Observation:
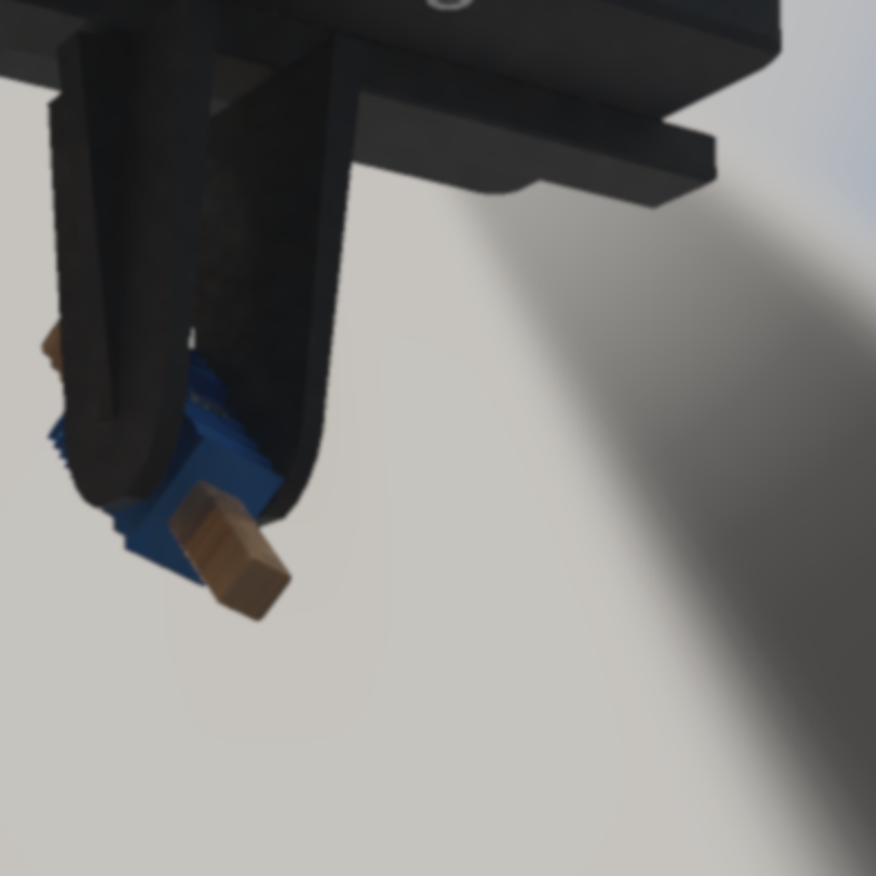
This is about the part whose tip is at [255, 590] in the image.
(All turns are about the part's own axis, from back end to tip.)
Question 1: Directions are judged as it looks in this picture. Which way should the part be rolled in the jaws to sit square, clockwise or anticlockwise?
anticlockwise
